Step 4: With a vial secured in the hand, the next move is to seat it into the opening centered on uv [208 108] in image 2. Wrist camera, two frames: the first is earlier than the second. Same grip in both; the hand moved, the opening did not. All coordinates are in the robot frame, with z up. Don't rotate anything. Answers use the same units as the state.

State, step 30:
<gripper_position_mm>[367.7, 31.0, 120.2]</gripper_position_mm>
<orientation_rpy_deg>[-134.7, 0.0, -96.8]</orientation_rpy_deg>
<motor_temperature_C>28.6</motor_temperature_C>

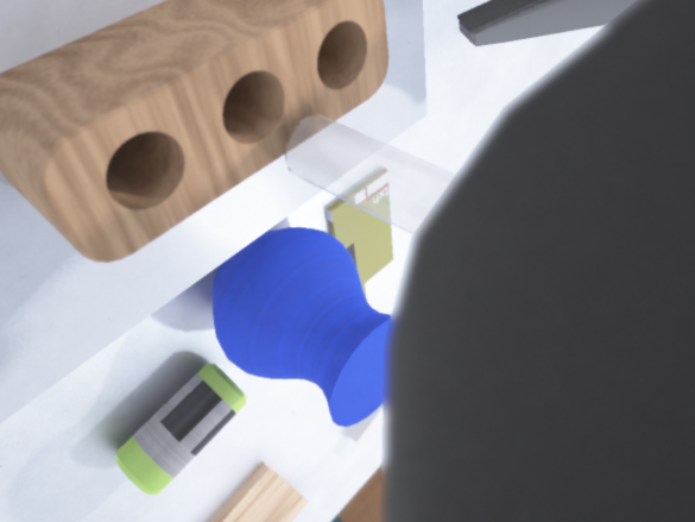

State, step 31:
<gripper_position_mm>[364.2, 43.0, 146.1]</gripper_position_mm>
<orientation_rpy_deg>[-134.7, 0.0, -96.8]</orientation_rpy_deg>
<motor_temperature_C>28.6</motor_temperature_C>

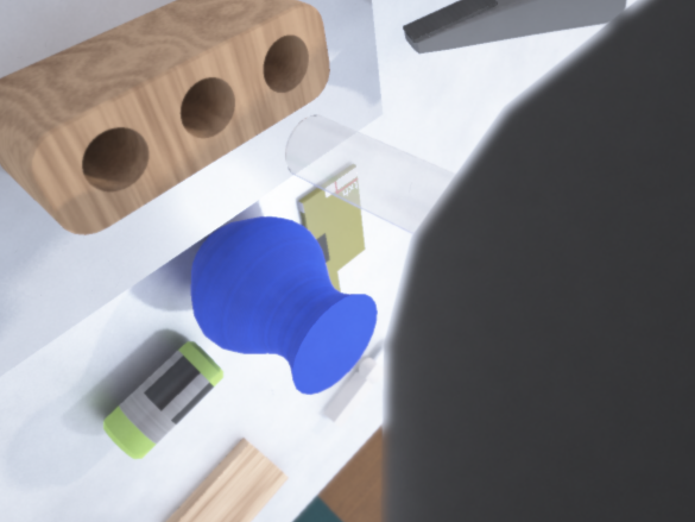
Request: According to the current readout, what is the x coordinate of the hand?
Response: 364.2
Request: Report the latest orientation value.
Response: [-134.7, 0.0, -96.8]
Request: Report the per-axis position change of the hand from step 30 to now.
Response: [-3.5, 12.0, 25.9]
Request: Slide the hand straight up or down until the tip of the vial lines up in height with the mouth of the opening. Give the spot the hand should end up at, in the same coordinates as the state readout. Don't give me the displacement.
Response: [364.2, 43.0, 117.6]
